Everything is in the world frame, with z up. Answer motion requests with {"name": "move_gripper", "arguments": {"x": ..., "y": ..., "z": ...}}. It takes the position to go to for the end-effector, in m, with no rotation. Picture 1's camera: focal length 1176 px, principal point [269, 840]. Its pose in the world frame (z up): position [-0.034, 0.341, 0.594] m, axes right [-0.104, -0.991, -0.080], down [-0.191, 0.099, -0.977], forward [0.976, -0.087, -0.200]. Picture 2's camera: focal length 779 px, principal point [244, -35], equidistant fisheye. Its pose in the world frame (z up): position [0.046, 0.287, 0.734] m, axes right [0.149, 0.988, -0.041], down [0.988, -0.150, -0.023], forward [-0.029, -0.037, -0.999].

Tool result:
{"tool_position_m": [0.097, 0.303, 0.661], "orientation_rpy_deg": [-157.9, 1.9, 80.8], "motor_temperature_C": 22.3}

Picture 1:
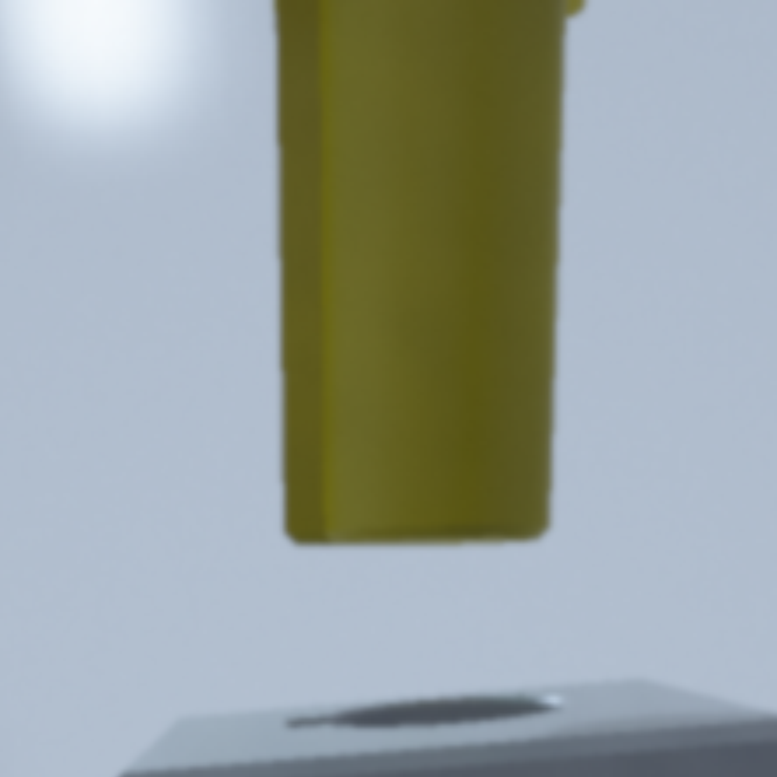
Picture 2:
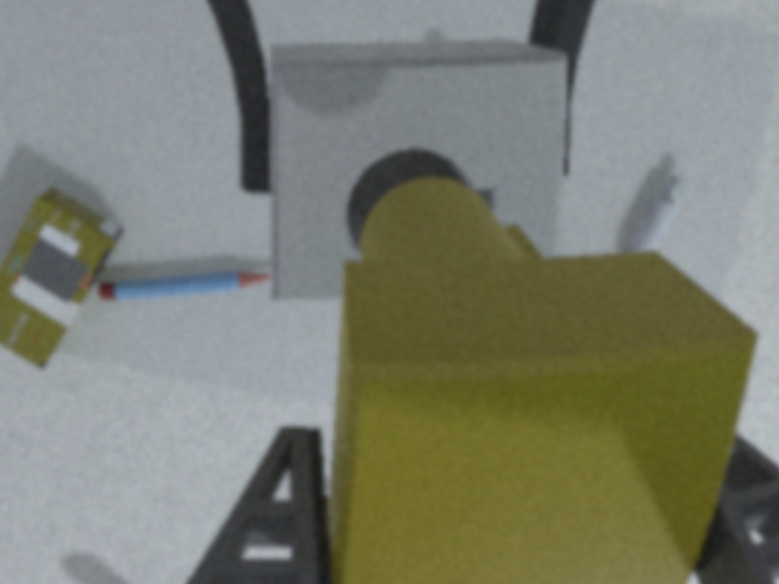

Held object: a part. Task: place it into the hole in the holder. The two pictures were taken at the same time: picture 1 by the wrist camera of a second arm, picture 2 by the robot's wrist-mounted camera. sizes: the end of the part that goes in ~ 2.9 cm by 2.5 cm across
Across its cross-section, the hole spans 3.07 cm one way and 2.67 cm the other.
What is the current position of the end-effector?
[0.097, 0.303, 0.661]
